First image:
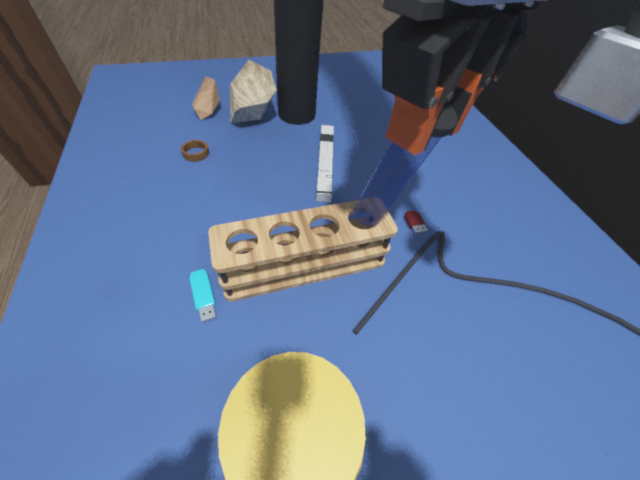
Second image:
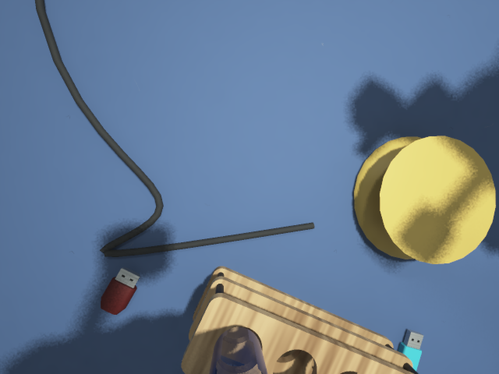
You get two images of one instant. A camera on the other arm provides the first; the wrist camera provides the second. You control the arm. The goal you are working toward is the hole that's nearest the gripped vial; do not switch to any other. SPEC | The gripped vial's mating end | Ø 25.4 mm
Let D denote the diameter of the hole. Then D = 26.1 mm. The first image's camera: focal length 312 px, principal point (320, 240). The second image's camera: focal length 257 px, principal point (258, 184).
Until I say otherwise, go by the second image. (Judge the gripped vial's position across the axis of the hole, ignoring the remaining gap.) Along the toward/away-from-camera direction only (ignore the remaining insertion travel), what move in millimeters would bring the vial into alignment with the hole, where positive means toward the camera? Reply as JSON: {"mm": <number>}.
{"mm": -3.0}
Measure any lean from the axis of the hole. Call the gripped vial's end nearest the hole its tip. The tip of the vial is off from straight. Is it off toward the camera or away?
away
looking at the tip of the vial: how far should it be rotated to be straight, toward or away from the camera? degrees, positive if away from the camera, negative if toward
-13°
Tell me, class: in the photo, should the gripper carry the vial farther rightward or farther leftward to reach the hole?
It should carry it farther rightward.
